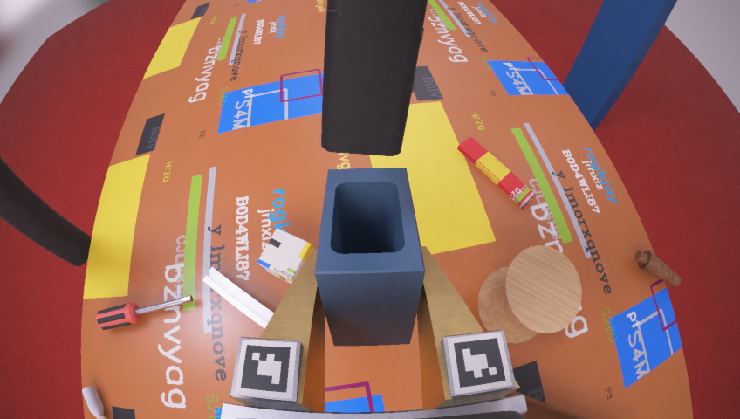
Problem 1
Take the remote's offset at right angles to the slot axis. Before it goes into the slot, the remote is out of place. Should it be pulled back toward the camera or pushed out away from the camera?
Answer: Pulled back
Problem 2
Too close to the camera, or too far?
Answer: Too far.
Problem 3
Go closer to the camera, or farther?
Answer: Closer.
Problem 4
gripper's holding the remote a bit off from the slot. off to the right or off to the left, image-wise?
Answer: to the left
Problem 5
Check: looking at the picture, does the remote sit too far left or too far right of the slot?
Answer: Too far left
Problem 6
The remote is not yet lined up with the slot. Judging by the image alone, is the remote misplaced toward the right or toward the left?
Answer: Toward the left
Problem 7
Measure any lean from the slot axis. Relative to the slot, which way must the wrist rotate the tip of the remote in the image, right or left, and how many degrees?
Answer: Right, 7 degrees
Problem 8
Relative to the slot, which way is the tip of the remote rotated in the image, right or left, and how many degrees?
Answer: Left, 7 degrees
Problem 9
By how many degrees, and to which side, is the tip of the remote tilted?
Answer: 7° to the left
